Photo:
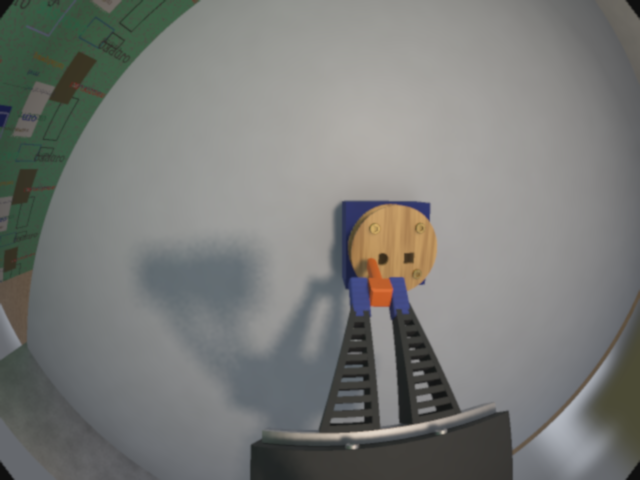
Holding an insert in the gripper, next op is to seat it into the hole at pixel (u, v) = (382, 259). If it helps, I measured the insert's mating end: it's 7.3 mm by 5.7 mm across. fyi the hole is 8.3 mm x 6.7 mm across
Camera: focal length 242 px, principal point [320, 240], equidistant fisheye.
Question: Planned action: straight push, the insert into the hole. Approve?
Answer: No. Swing the insert's rear end 3.8° right and 10.6° toward the top of the picture, pivoting on its leading end. Twist it 2.5° counterclockwise, as seen from its rear end. Move the insert 9.5 mm right. Then push it straight in.
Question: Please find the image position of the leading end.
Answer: [370, 263]
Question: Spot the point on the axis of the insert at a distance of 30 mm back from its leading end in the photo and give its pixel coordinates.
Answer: [379, 292]
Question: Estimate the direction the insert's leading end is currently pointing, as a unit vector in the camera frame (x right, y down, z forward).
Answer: [0.05, -0.37, 0.93]
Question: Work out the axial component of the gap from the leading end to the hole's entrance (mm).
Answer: 9.1 mm
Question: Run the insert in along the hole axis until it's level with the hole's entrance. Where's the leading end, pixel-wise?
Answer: [367, 259]
